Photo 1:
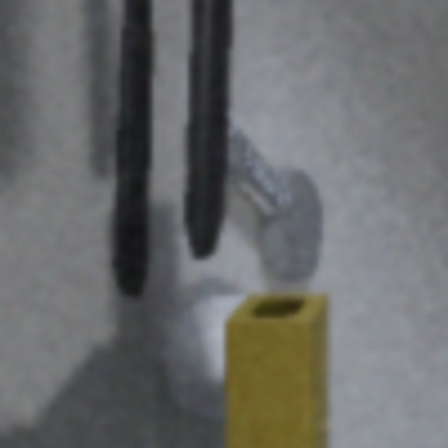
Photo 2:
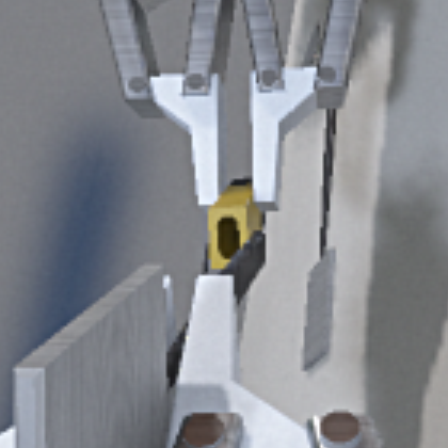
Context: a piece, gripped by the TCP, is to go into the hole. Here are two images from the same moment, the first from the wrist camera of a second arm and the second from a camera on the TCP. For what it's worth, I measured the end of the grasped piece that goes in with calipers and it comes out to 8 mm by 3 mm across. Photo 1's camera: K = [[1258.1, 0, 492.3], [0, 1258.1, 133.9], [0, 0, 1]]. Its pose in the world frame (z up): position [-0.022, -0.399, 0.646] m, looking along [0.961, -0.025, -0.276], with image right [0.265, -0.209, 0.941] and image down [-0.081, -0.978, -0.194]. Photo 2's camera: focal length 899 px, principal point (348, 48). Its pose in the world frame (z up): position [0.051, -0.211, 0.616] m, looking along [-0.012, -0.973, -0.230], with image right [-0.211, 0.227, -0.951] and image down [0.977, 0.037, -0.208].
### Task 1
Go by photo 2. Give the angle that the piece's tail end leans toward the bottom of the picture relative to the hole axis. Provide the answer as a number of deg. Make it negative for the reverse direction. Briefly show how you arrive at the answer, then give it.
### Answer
Leading end at (261, 245)
50 mm back along its center line: (219, 302)
If it were straight, that would be at (237, 307)
The difference has a component of 5.6 px toward the top of the picture
At about 5.98 px/mm, that's 5.6 / 5.98 = 0.9 mm
Its tail end leans asin(0.9 / 50) = 1° that way, so its leading end points toward the bottom of the picture
Answer: -1

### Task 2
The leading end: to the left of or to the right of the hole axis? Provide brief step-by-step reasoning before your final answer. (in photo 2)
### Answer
Leading end at (261, 245), hole at (228, 237)
Gap along the axis ≈ 5.3 mm
Pushed straight in, it lands at (263, 240)
Its miss has a component of 34.8 px right
Scale that way ≈ 4.37 px/mm
Offset = 34.8 / 4.37 = 8.0 mm
Answer: Right

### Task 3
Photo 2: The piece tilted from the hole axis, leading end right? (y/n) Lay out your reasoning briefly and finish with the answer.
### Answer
Leading end at (261, 245)
50 mm back along its center line: (219, 302)
If it were straight, that would be at (237, 307)
The difference has a component of 17.6 px left
At about 5.98 px/mm, that's 17.6 / 5.98 = 2.9 mm
Its tail end leans asin(2.9 / 50) = 3° that way, so its leading end points right
Answer: Yes

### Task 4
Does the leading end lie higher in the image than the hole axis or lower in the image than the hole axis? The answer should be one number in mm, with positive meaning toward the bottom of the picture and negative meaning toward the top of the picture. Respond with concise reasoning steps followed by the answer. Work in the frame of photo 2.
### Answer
Leading end at (261, 245), hole at (228, 237)
Gap along the axis ≈ 5.3 mm
Pushed straight in, it lands at (263, 240)
Its miss has a component of 2.6 px toward the bottom of the picture
Scale that way ≈ 4.38 px/mm
Offset = 2.6 / 4.38 = 0.6 mm
Answer: 0.6

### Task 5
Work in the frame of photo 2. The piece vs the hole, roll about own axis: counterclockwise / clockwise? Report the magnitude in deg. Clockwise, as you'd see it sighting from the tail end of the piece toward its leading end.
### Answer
Clockwise, 2°
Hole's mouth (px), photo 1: (278, 307)
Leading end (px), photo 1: (204, 255)
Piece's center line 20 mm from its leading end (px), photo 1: (210, 64)
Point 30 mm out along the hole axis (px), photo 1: (274, 18)
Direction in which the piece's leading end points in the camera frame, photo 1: [-0.06, 0.99, 0.11]
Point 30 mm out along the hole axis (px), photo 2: (210, 268)
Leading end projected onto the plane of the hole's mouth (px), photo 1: (205, 304)
